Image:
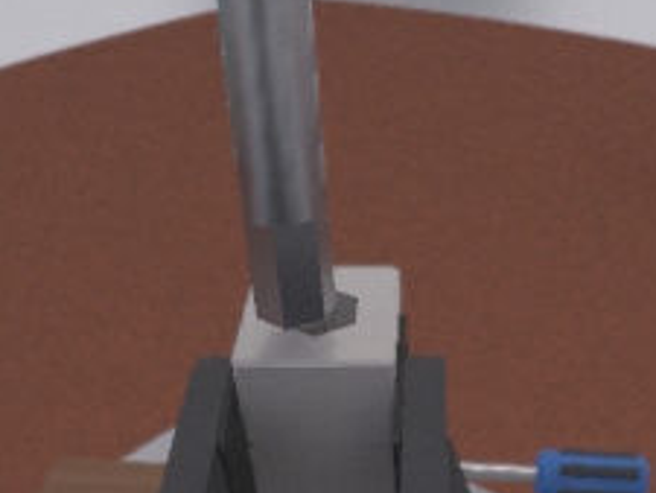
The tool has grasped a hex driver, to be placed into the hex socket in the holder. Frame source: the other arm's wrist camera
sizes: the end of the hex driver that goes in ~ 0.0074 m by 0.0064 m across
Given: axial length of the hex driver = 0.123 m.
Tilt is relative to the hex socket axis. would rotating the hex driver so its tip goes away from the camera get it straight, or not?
yes

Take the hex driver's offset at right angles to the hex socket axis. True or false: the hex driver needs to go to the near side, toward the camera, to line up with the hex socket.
False

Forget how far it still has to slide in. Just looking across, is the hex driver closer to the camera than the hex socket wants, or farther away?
closer

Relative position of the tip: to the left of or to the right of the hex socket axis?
Left

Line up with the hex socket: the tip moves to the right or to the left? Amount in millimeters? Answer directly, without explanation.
2 mm right

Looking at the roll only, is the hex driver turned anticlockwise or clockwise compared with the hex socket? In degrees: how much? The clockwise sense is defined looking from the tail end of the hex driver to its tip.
10° clockwise

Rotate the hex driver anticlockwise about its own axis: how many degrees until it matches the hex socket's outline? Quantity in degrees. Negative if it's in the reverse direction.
10

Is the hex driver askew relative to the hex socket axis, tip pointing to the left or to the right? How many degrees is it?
1° right
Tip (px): [297, 313]
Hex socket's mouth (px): [319, 310]
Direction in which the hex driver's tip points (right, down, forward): [0.04, 0.84, 0.55]
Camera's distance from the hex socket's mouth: 9.2 cm
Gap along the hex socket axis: 3 mm
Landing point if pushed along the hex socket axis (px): [300, 338]
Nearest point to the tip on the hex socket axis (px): [317, 286]
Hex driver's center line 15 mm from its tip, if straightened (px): [281, 163]
